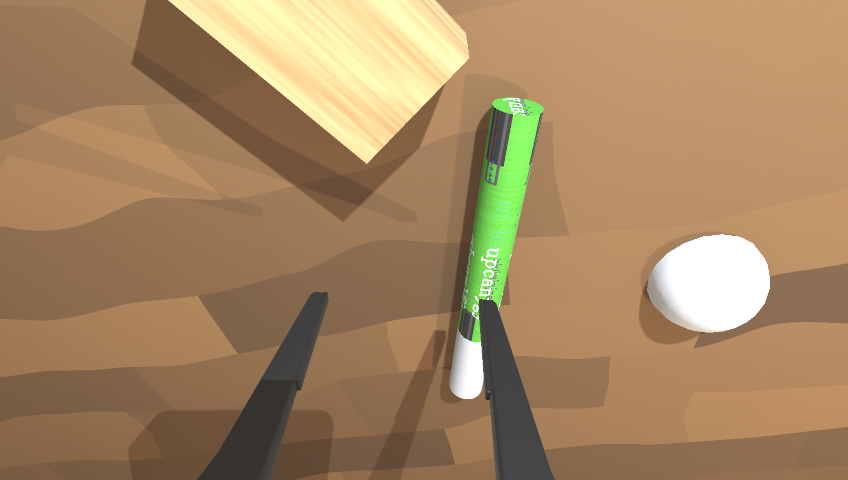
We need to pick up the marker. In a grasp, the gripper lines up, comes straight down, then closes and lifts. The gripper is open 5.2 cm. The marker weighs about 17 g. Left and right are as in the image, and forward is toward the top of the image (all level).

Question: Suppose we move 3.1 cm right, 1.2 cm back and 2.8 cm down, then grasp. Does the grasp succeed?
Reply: Yes.

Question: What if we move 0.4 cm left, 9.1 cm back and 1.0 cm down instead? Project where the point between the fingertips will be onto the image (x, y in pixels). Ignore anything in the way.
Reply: (401, 423)

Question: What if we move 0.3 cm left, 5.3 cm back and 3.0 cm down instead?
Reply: (404, 338)
